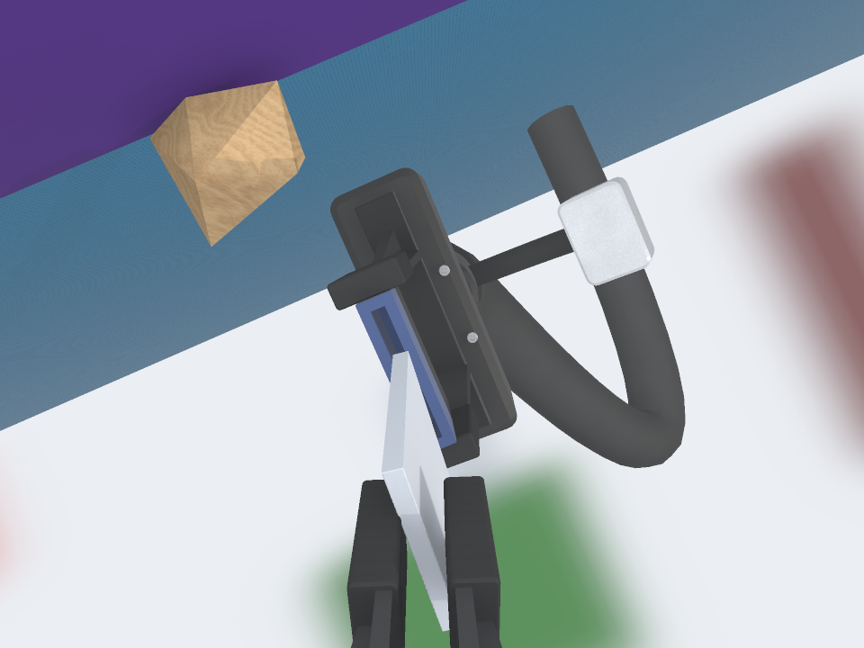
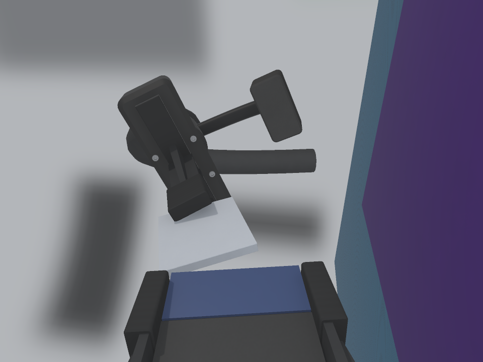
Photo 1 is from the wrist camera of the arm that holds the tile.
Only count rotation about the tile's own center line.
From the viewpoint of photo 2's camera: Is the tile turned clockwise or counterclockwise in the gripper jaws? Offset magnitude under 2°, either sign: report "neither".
clockwise
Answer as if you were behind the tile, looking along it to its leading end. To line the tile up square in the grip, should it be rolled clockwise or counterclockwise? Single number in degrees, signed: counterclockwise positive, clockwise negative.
-14
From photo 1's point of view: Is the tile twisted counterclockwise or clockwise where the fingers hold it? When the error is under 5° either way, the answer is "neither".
counterclockwise
